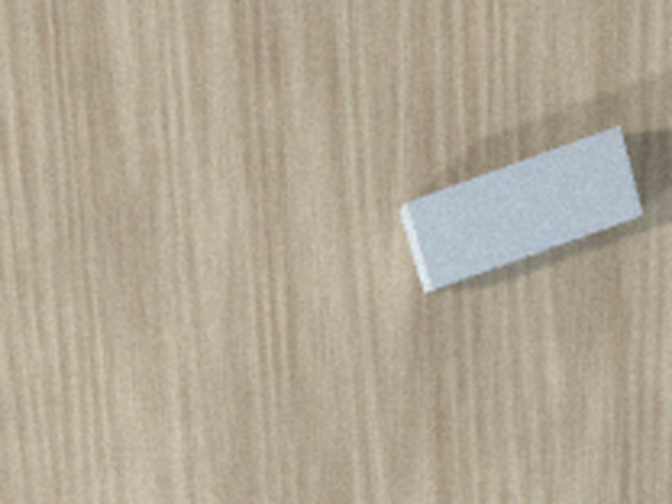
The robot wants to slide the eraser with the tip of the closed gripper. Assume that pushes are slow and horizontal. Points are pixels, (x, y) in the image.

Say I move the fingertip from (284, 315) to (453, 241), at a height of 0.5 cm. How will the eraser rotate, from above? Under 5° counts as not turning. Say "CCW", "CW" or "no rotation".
no rotation

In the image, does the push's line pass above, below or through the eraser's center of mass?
Through it

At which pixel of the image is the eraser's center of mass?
(518, 212)
